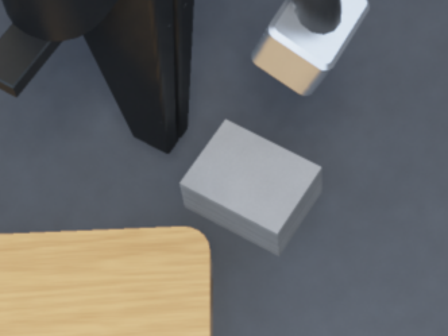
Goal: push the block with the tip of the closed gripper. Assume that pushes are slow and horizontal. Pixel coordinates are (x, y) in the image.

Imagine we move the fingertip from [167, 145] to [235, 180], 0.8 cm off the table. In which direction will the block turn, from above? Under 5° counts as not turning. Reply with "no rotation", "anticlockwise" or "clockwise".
no rotation
